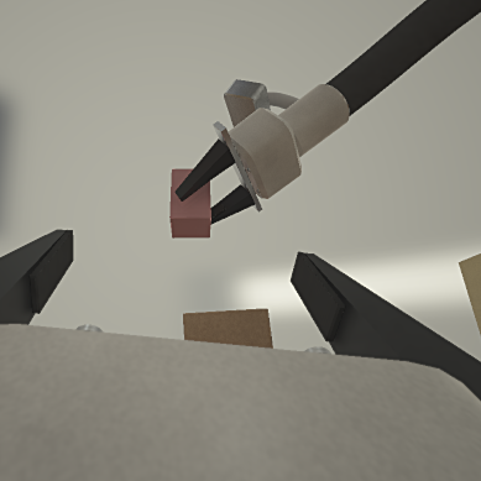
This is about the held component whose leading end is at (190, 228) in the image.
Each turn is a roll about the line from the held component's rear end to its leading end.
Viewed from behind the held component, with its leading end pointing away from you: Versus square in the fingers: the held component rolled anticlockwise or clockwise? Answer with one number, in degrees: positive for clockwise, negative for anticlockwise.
-23
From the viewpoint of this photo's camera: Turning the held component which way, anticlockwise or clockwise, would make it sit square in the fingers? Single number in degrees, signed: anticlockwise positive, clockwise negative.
23
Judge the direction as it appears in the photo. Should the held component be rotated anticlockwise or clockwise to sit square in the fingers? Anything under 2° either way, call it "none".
anticlockwise
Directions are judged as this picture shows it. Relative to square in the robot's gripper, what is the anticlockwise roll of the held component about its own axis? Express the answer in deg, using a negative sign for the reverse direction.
-23
